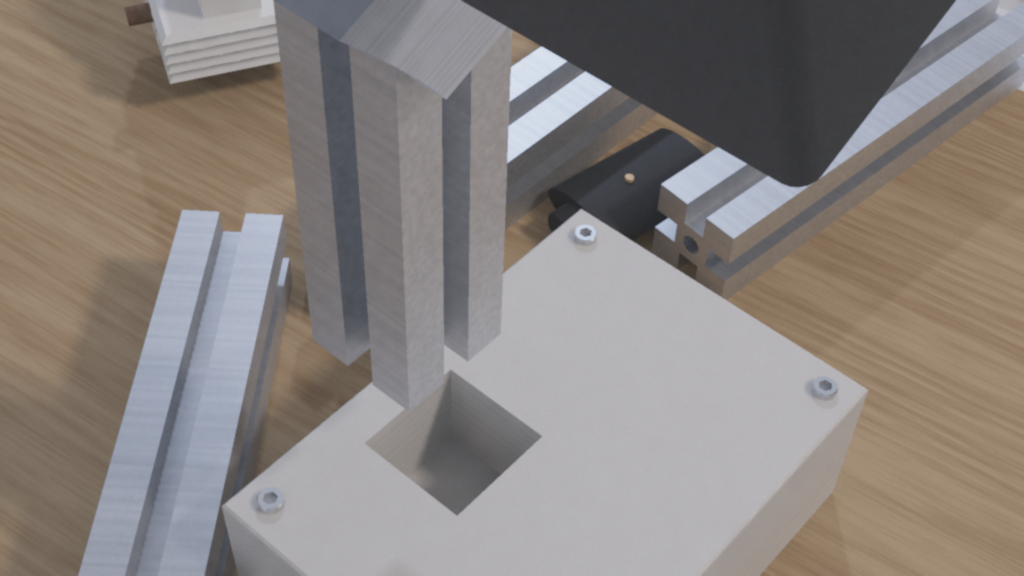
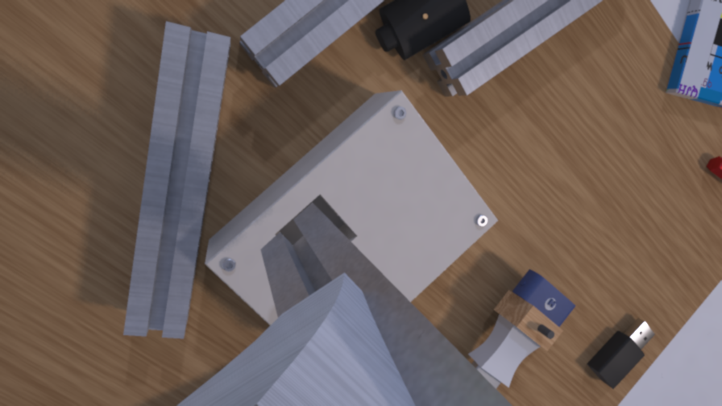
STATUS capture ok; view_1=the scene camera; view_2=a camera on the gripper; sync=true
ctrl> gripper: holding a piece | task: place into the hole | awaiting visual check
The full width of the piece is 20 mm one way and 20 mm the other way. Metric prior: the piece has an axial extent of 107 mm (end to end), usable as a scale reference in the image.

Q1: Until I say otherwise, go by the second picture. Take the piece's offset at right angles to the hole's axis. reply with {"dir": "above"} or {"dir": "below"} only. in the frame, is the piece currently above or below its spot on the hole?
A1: {"dir": "above"}
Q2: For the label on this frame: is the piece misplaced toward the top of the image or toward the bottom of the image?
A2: Top
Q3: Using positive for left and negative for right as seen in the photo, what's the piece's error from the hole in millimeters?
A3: +6.5 mm
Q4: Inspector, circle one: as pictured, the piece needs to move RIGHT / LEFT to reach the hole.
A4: Right
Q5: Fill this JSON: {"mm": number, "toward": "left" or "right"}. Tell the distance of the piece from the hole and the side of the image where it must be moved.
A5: {"mm": 6.5, "toward": "right"}
